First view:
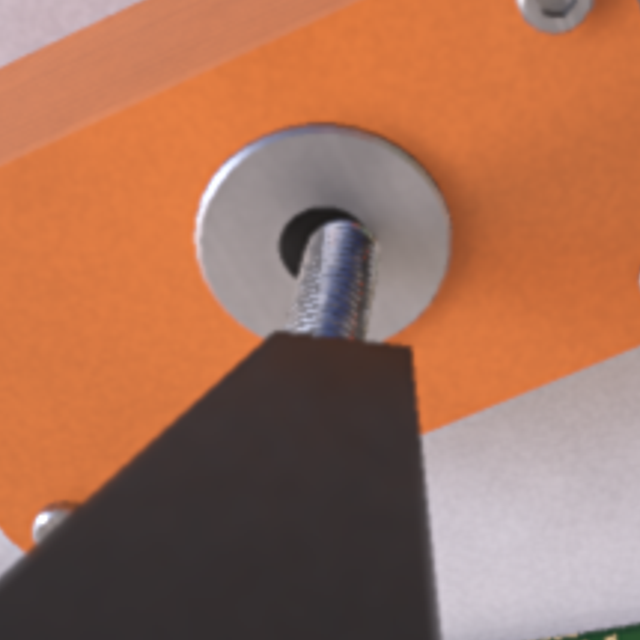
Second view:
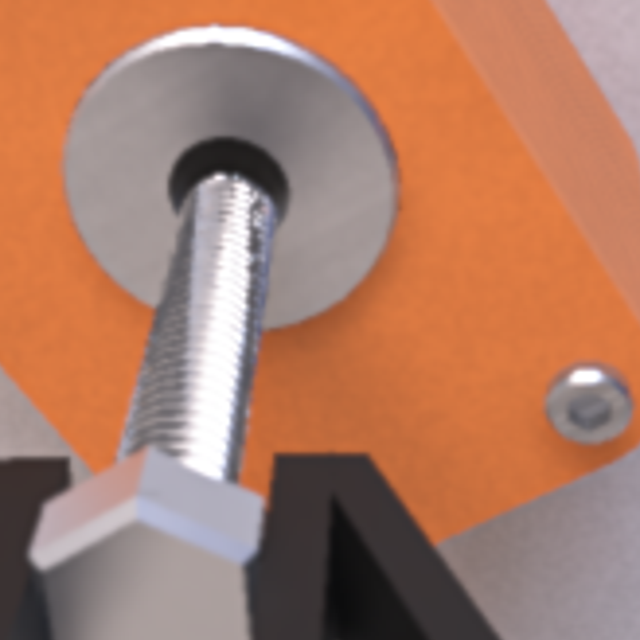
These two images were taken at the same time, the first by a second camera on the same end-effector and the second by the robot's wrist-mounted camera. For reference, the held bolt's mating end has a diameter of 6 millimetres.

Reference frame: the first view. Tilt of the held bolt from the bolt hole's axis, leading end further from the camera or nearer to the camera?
further
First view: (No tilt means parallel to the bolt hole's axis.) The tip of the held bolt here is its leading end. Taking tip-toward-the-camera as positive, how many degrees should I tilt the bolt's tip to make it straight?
3 degrees
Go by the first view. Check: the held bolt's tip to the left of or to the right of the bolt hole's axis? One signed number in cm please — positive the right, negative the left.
0.16
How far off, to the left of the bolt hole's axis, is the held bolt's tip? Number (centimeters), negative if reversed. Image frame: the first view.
-0.16
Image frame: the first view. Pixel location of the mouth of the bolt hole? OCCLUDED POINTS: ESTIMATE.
[325, 248]
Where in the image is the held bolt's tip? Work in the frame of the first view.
[344, 252]
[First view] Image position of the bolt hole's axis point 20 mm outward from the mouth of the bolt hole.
[321, 383]
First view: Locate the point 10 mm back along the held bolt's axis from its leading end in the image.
[331, 307]
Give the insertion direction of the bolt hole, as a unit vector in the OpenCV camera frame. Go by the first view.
[-0.09, -0.54, 0.83]
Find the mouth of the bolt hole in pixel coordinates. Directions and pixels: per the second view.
[229, 192]
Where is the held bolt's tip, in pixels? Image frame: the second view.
[229, 218]
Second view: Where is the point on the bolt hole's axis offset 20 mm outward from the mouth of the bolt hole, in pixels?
[179, 375]
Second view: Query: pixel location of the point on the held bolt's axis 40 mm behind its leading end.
[152, 595]
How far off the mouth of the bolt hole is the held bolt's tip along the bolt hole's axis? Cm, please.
0.05 cm
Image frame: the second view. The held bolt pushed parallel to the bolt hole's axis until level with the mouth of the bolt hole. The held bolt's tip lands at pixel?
[230, 215]
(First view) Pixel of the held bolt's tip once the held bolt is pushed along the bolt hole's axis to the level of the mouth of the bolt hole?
[344, 249]
